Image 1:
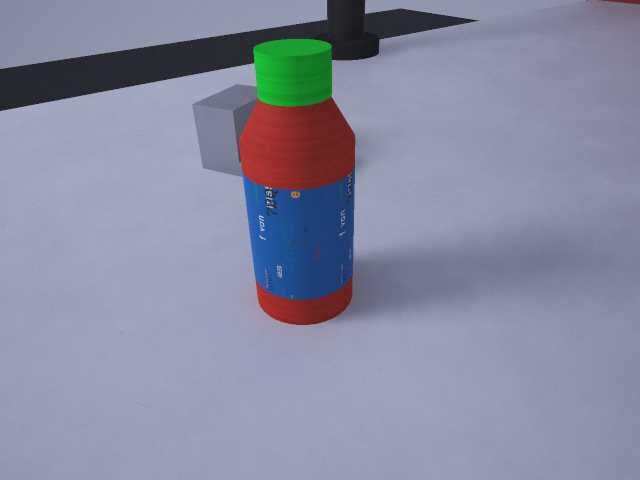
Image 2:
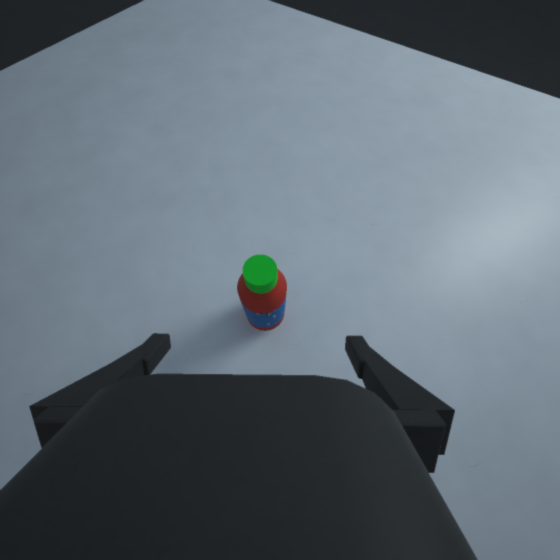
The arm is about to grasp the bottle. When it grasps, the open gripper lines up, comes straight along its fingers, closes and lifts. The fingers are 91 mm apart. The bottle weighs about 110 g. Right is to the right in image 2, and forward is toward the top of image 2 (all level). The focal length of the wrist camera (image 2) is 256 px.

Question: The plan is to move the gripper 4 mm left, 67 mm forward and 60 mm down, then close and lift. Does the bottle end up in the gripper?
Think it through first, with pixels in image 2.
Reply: Open fingertips: (207, 274) and (315, 275)
Their height above the table: 101 mm
Way in: clear.
The fingers overlap it by 19 mm from their tips.
Width at the pads: 27 mm
Once gripped, the pads press on it head-on.
Weight: about 110 g
Center of mass: (263, 297)
The pads can hold that.
Answer: Yes

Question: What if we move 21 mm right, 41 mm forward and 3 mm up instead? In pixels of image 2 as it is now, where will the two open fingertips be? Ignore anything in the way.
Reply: (217, 268) and (374, 271)

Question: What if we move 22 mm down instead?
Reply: (184, 347) and (336, 349)

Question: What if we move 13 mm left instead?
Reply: (144, 340) and (319, 342)

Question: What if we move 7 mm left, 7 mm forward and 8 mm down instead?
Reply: (166, 331) and (328, 333)

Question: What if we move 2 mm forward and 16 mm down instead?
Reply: (181, 342) and (337, 344)

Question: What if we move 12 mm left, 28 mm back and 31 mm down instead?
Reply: (161, 399) and (316, 401)

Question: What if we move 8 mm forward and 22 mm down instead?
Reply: (186, 334) and (334, 335)

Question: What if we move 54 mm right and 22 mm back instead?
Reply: (274, 387) and (459, 389)
